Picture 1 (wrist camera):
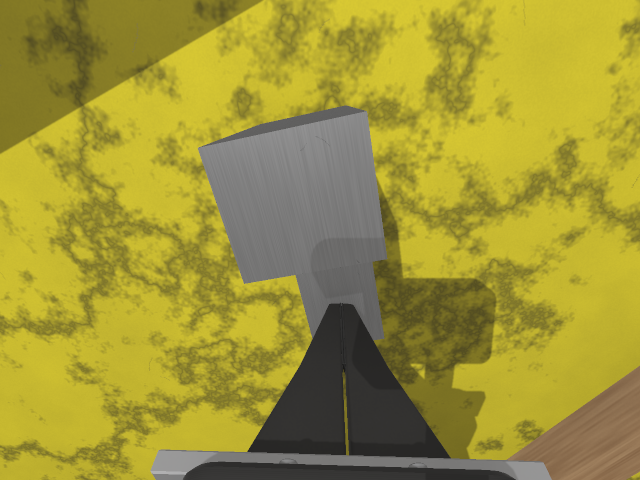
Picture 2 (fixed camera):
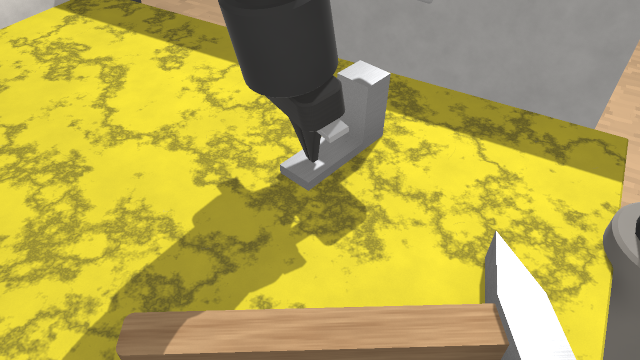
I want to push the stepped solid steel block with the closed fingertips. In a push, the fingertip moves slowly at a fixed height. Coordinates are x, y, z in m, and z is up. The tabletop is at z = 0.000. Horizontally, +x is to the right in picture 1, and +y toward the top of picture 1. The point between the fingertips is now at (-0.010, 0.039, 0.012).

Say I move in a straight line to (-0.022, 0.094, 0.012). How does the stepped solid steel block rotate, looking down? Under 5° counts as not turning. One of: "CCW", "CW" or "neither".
neither

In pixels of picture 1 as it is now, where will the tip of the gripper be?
(314, 192)

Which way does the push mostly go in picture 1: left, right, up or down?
up

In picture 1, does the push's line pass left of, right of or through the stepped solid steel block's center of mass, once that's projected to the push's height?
Through it
